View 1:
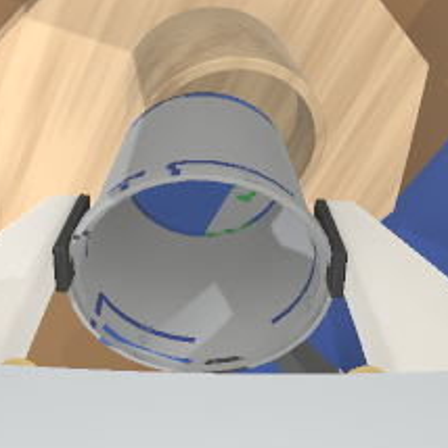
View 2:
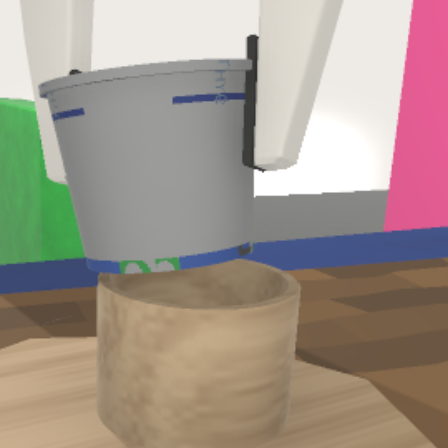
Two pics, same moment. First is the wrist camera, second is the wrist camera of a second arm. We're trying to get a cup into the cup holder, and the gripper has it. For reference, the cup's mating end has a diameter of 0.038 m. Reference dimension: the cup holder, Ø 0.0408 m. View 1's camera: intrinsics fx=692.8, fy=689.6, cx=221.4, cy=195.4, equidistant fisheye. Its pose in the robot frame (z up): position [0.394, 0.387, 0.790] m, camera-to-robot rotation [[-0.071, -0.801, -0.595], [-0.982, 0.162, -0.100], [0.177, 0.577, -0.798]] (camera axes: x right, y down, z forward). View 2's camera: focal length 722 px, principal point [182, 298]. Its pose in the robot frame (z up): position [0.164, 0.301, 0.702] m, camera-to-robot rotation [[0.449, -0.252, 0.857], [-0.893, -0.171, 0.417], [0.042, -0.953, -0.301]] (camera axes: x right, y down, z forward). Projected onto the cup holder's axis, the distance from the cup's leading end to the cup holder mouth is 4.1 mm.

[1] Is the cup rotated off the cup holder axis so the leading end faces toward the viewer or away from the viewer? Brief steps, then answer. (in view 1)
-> Leading end at [203, 166]
30 mm back along its center line: [200, 251]
If it were straight, that would be at [228, 251]
The difference has a component of 6.6 px toward the viewer
At about 3.92 px/mm, that's 6.6 / 3.92 = 1.7 mm
Its rear end leans asin(1.7 / 30) = 3° that way, so its leading end points away from the viewer
=> Away
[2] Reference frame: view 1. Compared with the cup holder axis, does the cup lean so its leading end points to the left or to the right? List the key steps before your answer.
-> Leading end at [203, 166]
30 mm back along its center line: [200, 251]
If it were straight, that would be at [228, 251]
The difference has a component of 25.9 px to the left
At about 5.24 px/mm, that's 25.9 / 5.24 = 4.9 mm
Its rear end leans asin(4.9 / 30) = 9° that way, so its leading end points to the right
=> Right
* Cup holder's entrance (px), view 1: [230, 148]
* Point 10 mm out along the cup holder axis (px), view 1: [239, 172]
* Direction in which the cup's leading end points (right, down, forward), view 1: [0.00, -0.58, 0.82]
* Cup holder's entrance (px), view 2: [199, 278]
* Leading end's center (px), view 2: [170, 257]
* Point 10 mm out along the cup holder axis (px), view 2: [201, 235]
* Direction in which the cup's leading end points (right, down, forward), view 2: [0.10, 0.97, 0.20]
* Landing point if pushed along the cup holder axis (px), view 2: [169, 274]
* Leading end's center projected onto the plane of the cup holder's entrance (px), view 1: [200, 157]
